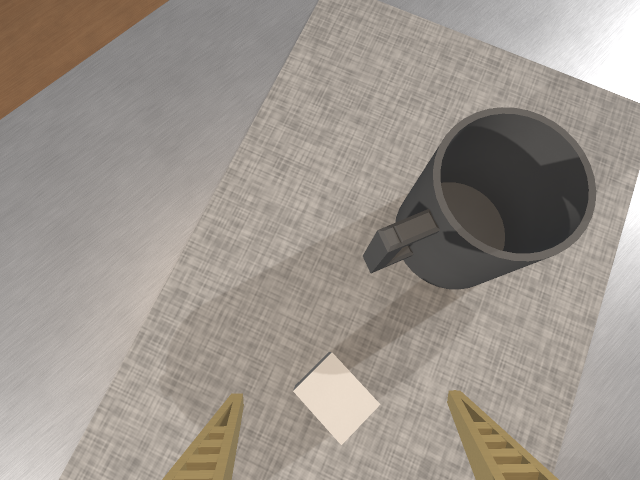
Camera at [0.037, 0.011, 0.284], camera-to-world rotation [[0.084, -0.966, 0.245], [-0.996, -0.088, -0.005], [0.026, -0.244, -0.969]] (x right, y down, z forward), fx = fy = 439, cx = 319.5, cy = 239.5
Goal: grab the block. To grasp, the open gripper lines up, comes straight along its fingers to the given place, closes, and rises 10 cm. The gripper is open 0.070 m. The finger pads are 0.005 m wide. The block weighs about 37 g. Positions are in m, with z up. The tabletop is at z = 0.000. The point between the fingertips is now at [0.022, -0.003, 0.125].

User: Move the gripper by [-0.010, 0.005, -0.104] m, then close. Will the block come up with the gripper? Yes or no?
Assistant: Yes

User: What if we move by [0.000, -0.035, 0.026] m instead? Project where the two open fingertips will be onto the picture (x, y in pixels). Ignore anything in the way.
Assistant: [352, 420] and [596, 416]

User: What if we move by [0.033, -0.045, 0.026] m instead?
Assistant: [395, 305] and [623, 303]

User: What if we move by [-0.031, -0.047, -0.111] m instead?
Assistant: [346, 442] and [468, 440]

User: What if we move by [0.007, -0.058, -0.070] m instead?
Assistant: [382, 379] and [520, 377]
